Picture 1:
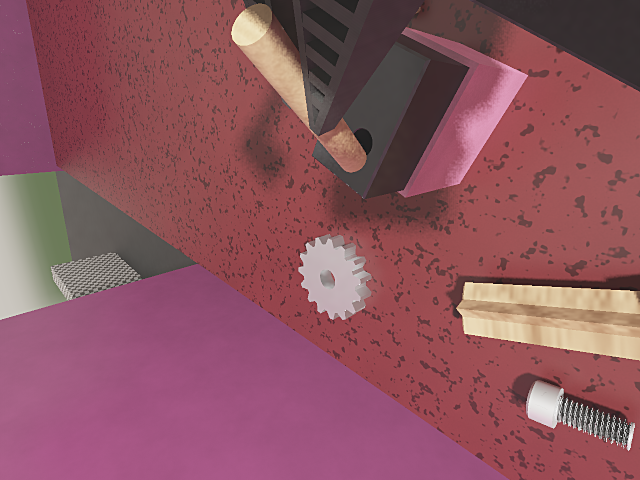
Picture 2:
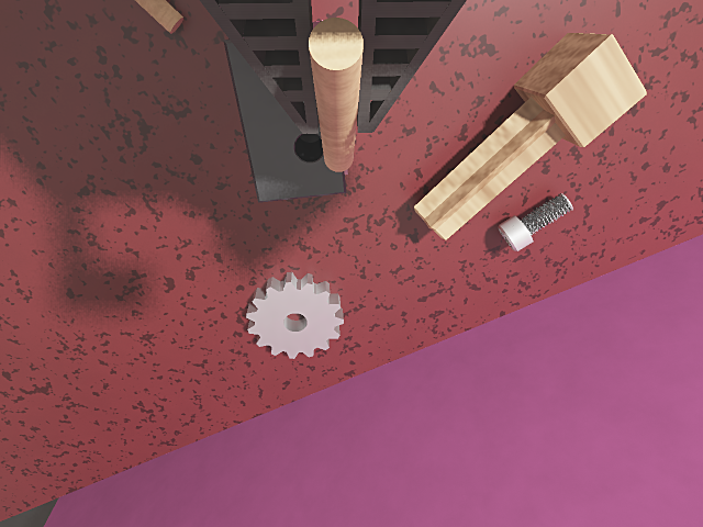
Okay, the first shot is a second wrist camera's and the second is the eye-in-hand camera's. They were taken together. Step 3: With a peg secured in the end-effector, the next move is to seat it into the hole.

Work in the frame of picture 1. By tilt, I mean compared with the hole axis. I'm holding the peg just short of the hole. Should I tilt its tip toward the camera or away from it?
Toward the camera.
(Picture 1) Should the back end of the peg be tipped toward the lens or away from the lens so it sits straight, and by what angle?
Away from the lens, 21°
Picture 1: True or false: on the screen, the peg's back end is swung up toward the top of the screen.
True
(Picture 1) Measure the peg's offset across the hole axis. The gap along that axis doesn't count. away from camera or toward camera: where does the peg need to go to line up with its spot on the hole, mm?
away from camera, 7.3 mm
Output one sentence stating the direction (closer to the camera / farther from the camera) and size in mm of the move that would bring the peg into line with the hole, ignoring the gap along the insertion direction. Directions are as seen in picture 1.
Move it 7.3 mm farther from the camera.
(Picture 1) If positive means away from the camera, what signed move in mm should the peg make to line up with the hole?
+7.3 mm
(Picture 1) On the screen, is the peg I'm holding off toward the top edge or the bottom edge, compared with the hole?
bottom
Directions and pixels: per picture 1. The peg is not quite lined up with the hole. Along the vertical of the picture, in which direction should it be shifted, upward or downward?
Upward
